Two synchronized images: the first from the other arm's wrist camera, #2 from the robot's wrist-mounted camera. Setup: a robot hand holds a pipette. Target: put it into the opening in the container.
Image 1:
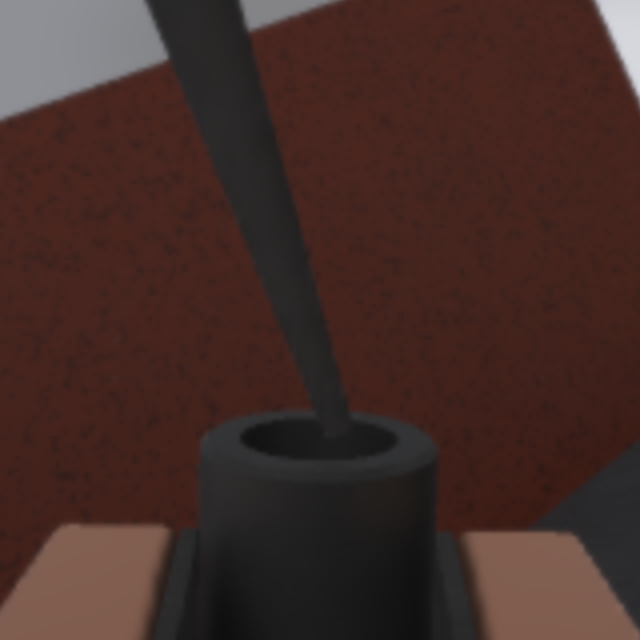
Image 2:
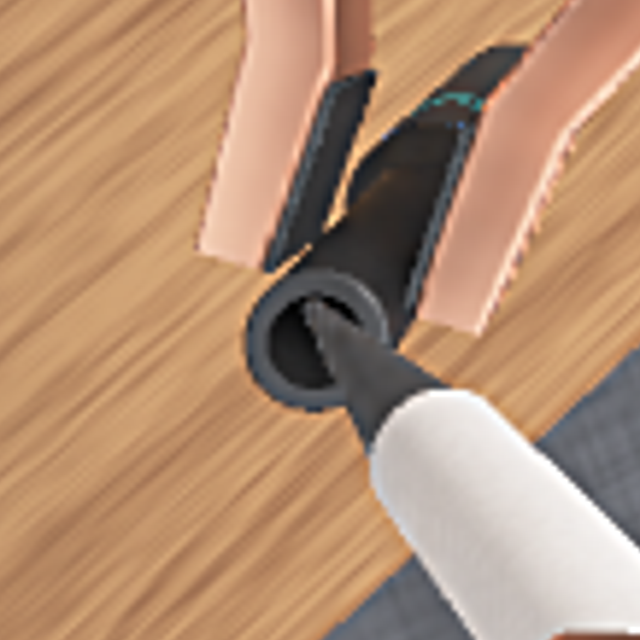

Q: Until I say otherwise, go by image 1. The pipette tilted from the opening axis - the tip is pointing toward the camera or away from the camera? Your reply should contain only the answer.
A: Away

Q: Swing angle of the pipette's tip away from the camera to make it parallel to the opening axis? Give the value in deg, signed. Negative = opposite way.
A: -10

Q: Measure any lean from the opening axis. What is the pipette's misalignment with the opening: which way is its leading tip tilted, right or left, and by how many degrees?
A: Right, 19 degrees
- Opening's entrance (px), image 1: x=318, y=437
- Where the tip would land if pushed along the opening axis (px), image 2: x=316, y=304
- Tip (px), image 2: x=312, y=308

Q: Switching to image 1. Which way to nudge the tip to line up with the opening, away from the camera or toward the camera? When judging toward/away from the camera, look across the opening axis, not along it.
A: Away

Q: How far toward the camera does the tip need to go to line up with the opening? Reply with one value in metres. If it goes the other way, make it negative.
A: -0.0031

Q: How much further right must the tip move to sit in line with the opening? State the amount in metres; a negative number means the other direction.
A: -0.0010

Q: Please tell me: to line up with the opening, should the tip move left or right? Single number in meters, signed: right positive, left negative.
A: -0.0010
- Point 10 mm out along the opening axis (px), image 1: x=323, y=240
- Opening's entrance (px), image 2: x=315, y=342
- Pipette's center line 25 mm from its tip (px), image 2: x=367, y=372
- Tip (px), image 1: x=338, y=429
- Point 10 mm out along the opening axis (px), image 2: x=287, y=376
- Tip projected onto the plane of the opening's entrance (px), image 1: x=338, y=455

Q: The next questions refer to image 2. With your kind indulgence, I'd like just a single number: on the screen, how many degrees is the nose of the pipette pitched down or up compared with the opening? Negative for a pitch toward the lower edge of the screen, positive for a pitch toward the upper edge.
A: -2°

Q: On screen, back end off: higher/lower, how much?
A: Higher, 2°
